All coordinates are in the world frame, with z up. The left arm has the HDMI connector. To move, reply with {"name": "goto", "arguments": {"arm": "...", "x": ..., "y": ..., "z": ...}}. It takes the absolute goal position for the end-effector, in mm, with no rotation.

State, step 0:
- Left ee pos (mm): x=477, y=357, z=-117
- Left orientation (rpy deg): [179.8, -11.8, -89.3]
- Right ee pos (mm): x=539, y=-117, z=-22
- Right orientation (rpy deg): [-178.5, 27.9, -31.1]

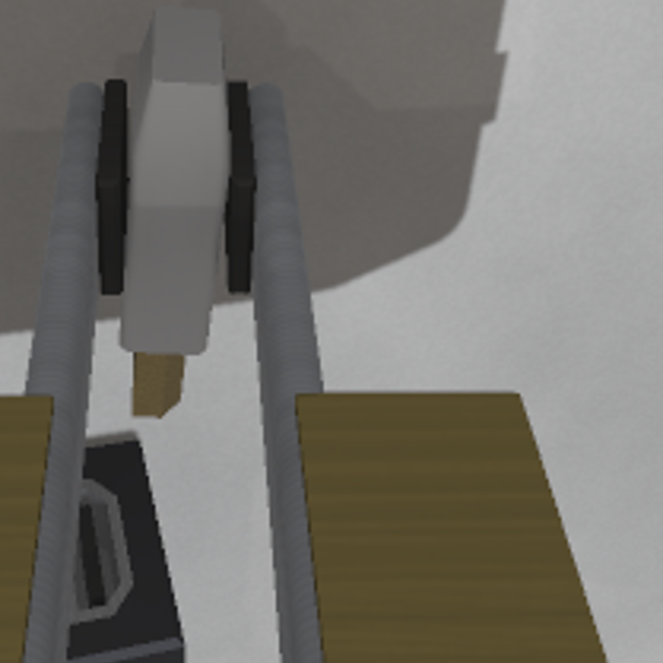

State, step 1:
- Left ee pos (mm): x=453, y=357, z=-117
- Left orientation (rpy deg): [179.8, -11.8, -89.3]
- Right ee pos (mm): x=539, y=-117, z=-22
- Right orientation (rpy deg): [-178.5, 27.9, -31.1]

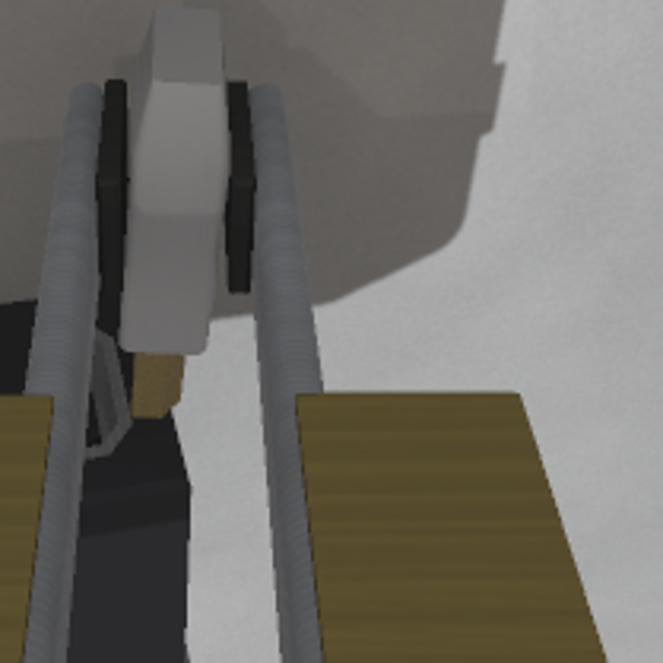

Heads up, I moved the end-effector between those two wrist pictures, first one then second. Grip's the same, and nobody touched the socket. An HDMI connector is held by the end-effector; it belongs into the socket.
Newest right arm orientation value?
[-178.5, 27.9, -31.1]
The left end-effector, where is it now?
x=453, y=357, z=-117
